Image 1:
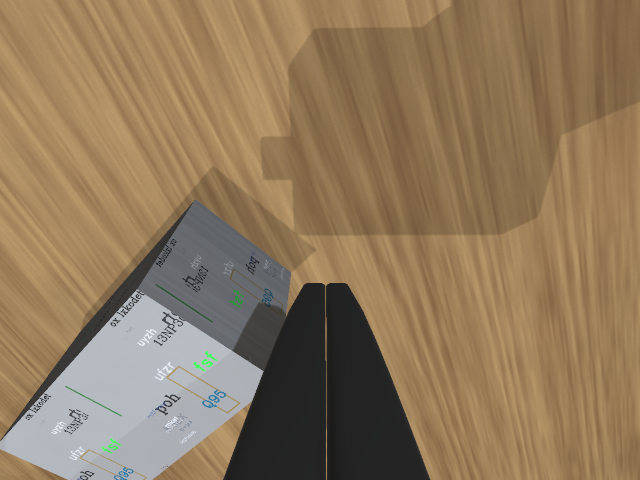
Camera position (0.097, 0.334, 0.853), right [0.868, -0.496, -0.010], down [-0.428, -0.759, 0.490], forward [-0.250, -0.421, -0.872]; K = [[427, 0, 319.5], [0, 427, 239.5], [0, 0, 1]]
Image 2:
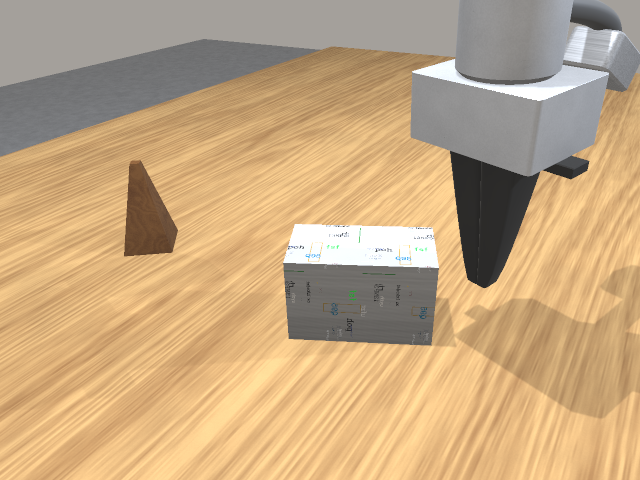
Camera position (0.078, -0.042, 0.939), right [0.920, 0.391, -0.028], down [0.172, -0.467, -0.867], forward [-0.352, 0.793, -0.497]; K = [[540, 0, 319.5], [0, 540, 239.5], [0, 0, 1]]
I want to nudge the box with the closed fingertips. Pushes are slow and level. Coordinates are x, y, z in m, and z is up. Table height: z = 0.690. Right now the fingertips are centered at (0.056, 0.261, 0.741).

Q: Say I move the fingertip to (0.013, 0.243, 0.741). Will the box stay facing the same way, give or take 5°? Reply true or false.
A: false

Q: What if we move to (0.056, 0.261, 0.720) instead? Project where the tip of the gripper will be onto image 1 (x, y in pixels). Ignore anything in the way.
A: (325, 262)
